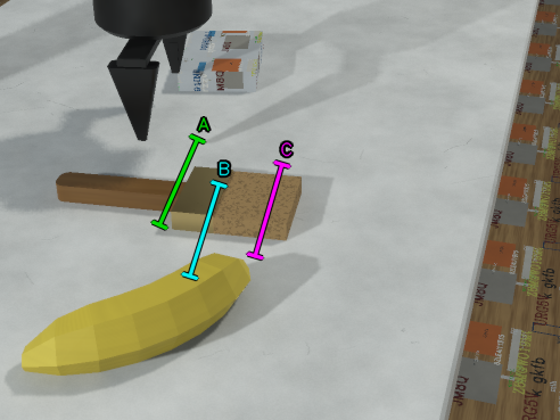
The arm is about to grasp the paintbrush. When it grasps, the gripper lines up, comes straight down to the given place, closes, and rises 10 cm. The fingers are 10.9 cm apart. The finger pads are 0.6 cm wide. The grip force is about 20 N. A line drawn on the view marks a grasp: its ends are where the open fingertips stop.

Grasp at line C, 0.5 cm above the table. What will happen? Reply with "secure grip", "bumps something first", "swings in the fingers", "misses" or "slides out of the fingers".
secure grip
